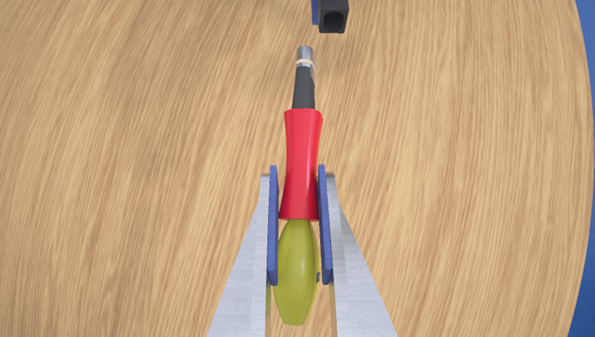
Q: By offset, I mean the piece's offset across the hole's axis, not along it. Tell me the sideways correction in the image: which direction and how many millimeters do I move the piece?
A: Right, 9.8 mm
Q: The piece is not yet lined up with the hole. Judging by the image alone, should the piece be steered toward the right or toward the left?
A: Toward the right
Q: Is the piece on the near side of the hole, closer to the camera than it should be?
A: No
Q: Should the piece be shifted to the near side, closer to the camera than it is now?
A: Yes
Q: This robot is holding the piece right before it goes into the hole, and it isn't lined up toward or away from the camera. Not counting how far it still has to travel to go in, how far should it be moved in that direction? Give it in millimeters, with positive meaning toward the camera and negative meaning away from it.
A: +2.0 mm
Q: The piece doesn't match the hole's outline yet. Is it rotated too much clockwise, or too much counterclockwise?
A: It's rotated too much counterclockwise.
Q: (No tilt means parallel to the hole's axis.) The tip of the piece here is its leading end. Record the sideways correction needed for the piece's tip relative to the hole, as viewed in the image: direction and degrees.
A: Left, 3°
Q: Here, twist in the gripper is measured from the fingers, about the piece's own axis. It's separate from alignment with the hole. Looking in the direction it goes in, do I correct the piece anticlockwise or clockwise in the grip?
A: clockwise
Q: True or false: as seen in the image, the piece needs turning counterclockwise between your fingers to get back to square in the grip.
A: False
